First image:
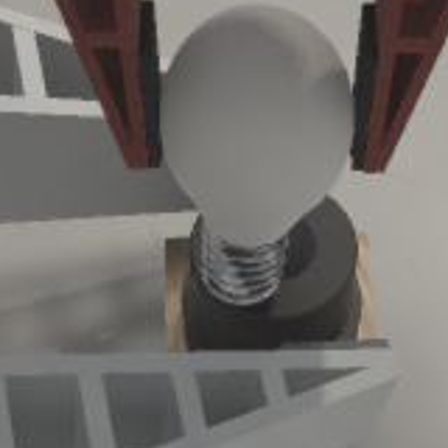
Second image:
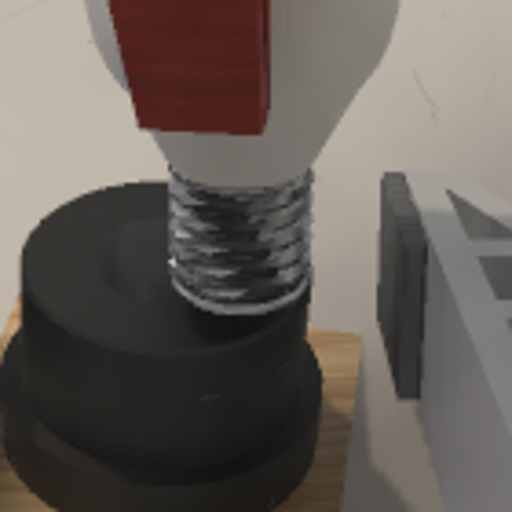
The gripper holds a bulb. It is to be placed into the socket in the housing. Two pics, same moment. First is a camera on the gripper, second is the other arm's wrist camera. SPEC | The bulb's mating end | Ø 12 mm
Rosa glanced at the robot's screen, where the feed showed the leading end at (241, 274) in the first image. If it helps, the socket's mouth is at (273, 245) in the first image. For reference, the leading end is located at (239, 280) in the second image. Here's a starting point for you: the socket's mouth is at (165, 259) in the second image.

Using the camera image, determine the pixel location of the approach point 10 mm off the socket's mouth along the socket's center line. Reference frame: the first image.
(275, 197)

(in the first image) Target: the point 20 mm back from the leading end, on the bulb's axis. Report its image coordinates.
(252, 164)

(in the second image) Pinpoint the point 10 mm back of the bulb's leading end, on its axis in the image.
(240, 175)

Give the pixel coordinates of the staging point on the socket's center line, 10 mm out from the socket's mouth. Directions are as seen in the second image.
(170, 164)

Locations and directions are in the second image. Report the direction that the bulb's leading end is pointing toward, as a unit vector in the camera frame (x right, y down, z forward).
[0.03, 0.87, 0.49]

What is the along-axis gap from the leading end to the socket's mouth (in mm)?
2.7

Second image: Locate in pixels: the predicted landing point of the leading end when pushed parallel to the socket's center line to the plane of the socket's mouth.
(238, 305)

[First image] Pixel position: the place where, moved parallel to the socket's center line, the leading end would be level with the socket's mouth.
(241, 286)

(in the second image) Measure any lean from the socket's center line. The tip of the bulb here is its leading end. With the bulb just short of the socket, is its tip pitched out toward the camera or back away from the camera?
Out toward the camera

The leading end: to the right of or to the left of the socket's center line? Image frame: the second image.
right

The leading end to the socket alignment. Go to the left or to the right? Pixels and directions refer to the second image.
left

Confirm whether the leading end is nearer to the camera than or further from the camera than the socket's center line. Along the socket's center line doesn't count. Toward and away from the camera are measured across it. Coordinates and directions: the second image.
nearer

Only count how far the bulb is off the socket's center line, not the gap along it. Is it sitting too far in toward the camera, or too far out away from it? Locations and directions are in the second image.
Too far in toward the camera

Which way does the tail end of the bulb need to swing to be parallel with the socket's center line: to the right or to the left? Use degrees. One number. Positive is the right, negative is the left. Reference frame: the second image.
+3

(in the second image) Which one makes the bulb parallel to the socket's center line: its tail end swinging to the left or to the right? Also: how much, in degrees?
3° right

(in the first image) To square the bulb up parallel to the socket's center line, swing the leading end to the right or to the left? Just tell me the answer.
right

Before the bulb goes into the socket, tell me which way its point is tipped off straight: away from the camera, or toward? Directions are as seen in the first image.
Toward

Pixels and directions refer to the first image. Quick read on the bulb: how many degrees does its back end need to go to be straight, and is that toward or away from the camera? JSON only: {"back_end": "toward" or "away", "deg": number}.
{"back_end": "toward", "deg": 4}
